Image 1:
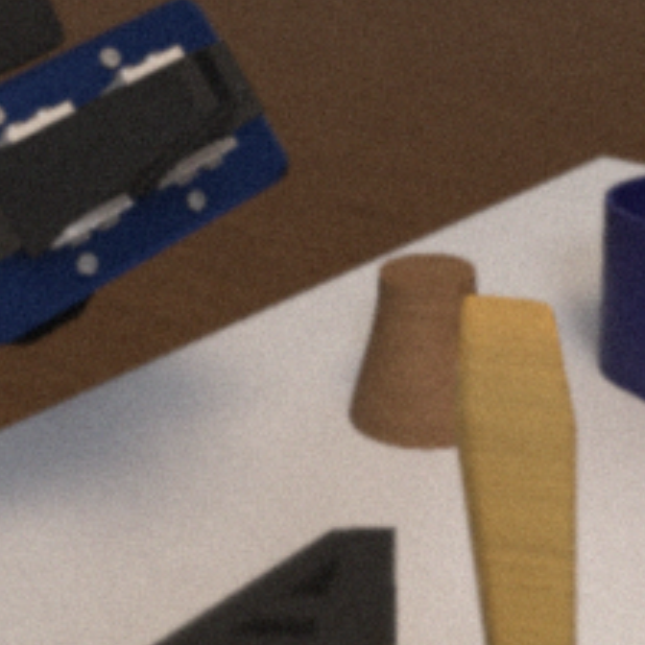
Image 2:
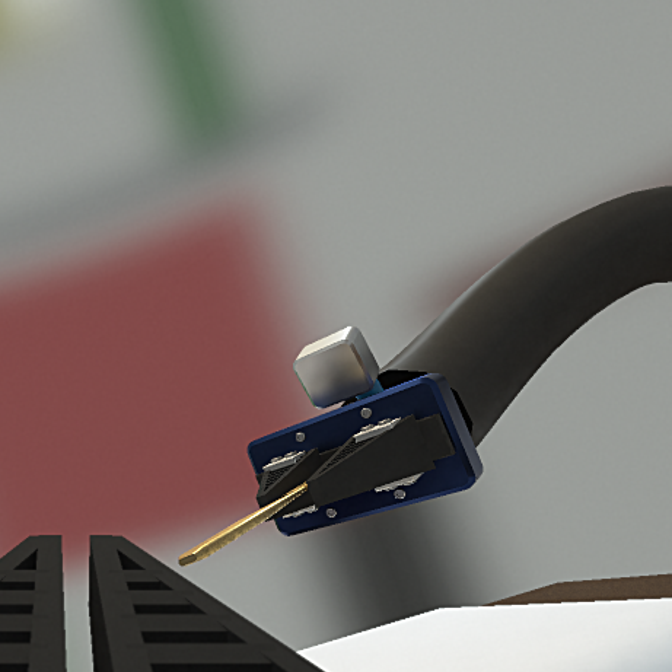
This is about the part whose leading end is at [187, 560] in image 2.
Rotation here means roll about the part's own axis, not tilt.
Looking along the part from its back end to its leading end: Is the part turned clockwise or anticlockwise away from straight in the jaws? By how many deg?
6° clockwise

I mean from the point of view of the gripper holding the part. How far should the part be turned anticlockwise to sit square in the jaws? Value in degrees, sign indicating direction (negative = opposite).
6

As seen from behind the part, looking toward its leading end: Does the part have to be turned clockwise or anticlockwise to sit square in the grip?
anticlockwise

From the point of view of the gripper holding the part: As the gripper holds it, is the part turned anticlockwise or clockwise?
clockwise
